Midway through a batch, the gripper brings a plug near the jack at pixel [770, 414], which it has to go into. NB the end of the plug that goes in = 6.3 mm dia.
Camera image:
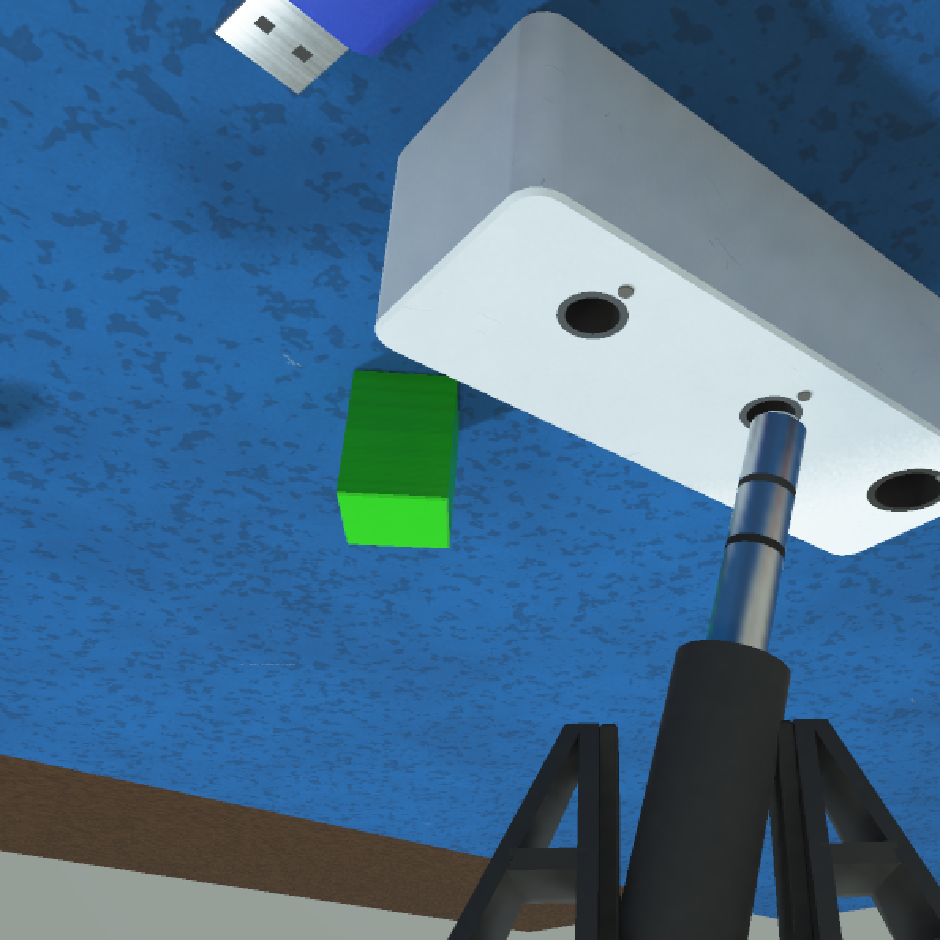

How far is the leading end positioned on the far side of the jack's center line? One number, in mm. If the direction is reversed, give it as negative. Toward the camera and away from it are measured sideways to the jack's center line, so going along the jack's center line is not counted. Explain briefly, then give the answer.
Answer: Leading end at (779, 422), jack at (770, 414)
Gap along the axis ≈ 20.6 mm
Pushed straight in, it lands at (766, 283)
Its miss has a component of 129.3 px closer to the camera
Scale that way ≈ 4.54 px/mm
Offset = 129.3 / 4.54 = 28.5 mm
Answer: -28.5
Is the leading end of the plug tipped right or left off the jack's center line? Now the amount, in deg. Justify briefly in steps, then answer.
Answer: Leading end at (779, 422)
50 mm back along its center line: (694, 867)
If it were straight, that would be at (825, 880)
The difference has a component of 129.3 px left
At about 11.04 px/mm, that's 129.3 / 11.04 = 11.7 mm
Its rear end leans asin(11.7 / 50) = 14° that way, so its leading end points right
Answer: 14° right
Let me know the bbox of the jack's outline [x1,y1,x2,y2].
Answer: [746, 400, 795, 427]
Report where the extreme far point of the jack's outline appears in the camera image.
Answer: (772, 427)
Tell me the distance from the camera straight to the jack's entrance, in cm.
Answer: 15.9 cm
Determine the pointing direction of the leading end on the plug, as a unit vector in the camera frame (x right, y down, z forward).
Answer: [0.22, -0.85, 0.49]
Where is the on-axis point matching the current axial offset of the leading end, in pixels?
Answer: (782, 538)
